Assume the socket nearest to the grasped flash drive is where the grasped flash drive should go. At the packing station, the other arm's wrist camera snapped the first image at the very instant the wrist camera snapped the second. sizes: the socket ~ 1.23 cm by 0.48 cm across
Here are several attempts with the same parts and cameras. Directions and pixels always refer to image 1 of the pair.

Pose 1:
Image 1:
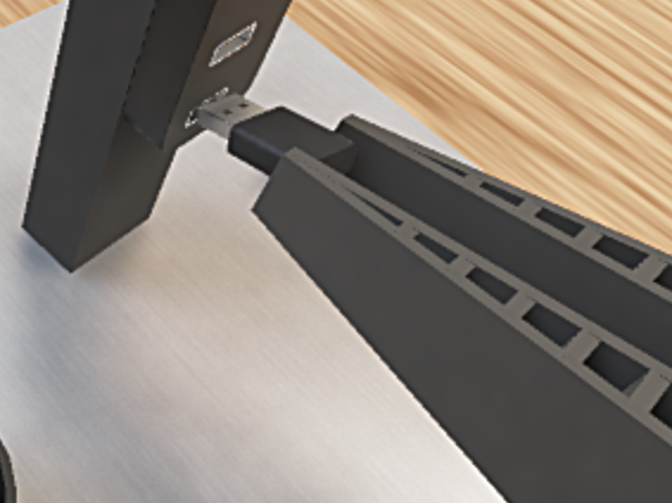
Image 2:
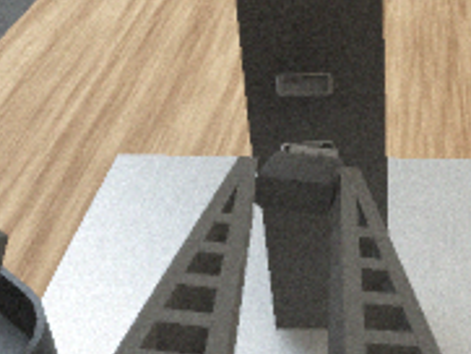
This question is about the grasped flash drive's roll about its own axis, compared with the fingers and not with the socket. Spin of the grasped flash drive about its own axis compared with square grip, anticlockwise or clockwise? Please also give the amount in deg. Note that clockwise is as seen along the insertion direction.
2 degrees anticlockwise
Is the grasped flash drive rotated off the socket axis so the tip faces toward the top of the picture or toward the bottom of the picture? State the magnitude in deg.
7 degrees down
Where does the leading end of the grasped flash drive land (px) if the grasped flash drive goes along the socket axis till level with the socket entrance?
(211, 104)

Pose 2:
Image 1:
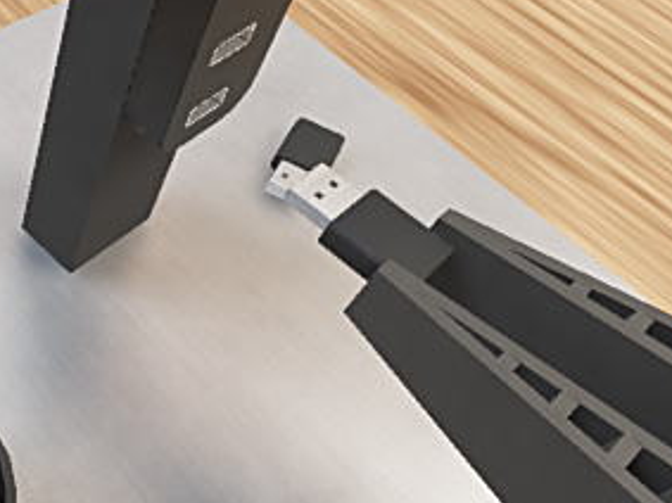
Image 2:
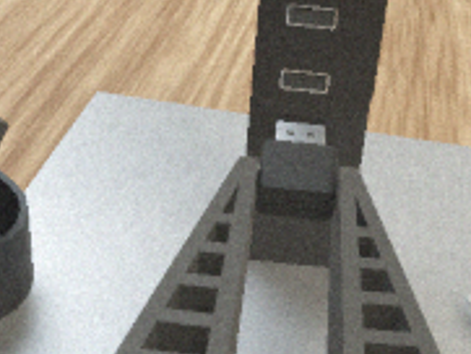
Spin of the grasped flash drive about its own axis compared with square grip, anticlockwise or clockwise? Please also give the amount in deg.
0 degrees
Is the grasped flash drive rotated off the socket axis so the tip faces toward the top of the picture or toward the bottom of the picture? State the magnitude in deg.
0 degrees
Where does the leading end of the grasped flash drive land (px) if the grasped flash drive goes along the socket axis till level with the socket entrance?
(206, 107)
